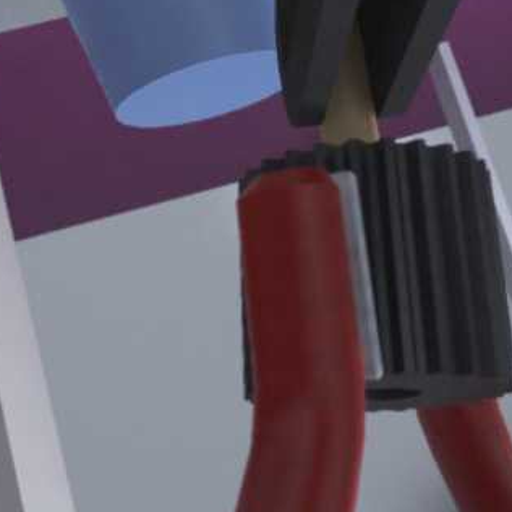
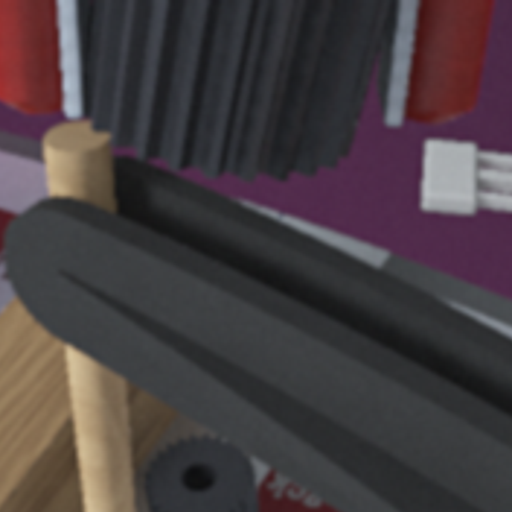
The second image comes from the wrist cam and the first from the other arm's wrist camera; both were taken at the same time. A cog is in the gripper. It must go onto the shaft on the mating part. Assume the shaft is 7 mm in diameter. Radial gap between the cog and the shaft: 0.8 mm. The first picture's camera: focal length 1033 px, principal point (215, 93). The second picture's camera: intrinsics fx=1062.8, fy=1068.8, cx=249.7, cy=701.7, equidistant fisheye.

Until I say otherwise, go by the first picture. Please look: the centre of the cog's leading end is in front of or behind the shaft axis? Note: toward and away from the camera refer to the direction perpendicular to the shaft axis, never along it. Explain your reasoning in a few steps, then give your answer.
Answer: The first picture: leading end at (362, 183), shaft at (354, 166)
The second picture: leading end at (217, 115), shaft at (77, 136)
Let g be the gap along the axis, d the offset away from the first picture's camera, and s the offset to the right in the first picture
s ≈ 0.5 mm
In the first picture it looks 1.9 mm out along the axis: 0.98 g + 0.22 d = 1.9
In the second picture it looks 13.6 mm across the axis (right is positive): -0.87 d - 0.49 s = 13.6
Solving: g = 5.5 mm, d = -15.9 mm
Answer: In front
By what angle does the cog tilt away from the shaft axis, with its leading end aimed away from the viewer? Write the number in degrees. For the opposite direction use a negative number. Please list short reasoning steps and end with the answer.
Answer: If it were straight, the cog would be seen about 78° from end-on
It's seen about 71° from end-on
Its tail end leans 78 - 71 = 7° toward the viewer, so its leading end points away from the viewer
Answer: 7
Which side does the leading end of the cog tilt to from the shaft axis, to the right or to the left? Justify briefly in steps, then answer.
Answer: Leading end at (362, 183)
20 mm back along its center line: (377, 374)
If it were straight, that would be at (394, 375)
The difference has a component of 16.2 px to the left
At about 10.07 px/mm, that's 16.2 / 10.07 = 1.6 mm
Its tail end leans asin(1.6 / 20) = 5° that way, so its leading end points to the right
Answer: Right
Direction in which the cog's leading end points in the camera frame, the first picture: [-0.02, -0.91, 0.41]
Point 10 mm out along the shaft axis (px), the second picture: (71, 52)
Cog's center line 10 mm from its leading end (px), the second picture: (235, 23)
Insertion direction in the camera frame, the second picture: [-0.03, 0.52, 0.85]
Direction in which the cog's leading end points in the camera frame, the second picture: [-0.18, 0.54, 0.82]
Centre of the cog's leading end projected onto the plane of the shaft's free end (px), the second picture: (216, 163)
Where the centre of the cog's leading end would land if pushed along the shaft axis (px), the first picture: (353, 133)
